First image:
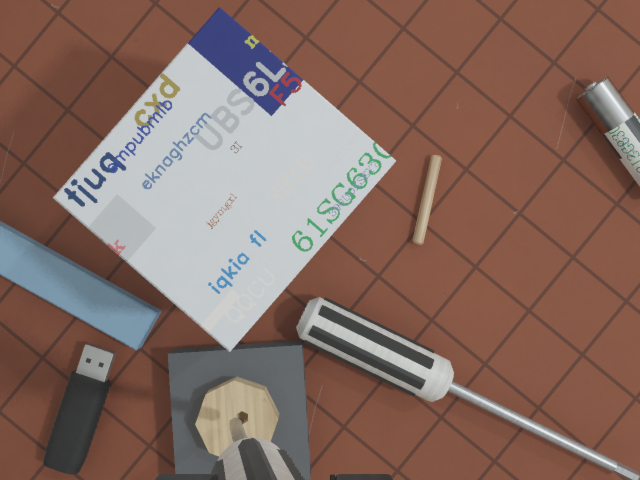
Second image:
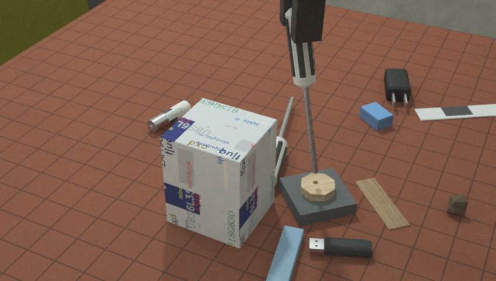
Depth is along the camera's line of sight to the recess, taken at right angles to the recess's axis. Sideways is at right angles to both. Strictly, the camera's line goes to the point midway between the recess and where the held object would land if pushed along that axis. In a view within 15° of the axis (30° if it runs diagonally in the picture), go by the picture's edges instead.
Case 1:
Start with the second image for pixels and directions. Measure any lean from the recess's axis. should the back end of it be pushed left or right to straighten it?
right

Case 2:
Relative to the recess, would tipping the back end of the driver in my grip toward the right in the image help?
Yes

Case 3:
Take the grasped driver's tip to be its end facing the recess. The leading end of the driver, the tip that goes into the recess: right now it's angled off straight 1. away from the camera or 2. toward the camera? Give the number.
2

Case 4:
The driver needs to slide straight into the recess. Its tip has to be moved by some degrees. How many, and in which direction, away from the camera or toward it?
6 degrees, away from the camera.

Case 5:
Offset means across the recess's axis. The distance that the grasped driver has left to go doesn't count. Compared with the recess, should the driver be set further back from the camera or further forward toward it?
Further back

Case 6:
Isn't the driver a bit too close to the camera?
Yes

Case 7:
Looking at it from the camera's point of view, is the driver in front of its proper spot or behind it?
front
